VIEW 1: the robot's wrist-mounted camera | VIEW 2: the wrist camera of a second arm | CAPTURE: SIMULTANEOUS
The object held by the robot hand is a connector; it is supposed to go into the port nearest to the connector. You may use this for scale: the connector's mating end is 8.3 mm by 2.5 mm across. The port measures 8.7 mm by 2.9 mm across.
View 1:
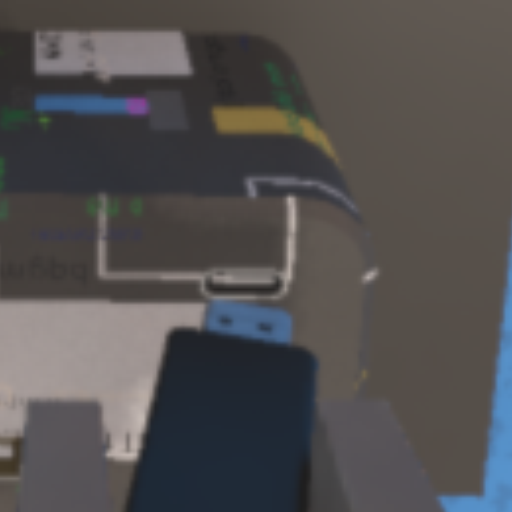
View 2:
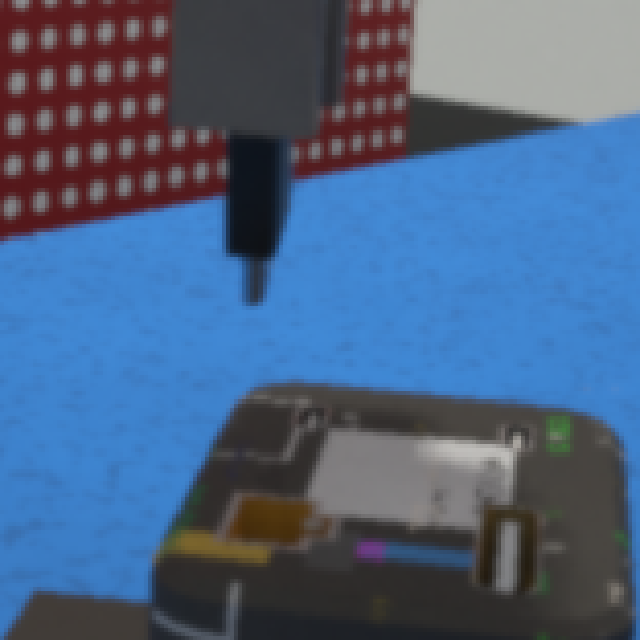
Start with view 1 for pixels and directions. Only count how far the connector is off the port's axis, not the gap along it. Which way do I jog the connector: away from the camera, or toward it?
away

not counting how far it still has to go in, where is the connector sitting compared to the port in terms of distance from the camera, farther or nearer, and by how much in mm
nearer, 7 mm

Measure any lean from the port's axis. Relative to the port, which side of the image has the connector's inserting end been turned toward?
Right

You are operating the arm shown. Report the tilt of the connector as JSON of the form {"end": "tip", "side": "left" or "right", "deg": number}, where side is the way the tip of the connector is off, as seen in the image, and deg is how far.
{"end": "tip", "side": "right", "deg": 14}
